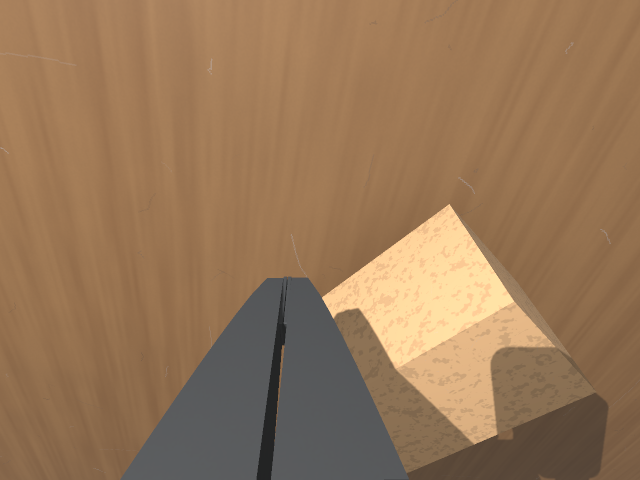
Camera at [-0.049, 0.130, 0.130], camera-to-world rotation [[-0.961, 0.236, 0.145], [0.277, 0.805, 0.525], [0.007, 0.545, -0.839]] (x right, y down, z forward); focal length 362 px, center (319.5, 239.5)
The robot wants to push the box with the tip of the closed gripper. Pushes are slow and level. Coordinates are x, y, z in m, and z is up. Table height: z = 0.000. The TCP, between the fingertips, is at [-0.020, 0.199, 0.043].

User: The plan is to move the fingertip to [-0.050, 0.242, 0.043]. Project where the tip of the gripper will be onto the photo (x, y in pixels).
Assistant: [405, 358]

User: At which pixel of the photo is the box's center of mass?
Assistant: [422, 343]

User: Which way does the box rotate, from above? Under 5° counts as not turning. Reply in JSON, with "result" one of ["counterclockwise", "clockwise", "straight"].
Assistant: {"result": "straight"}
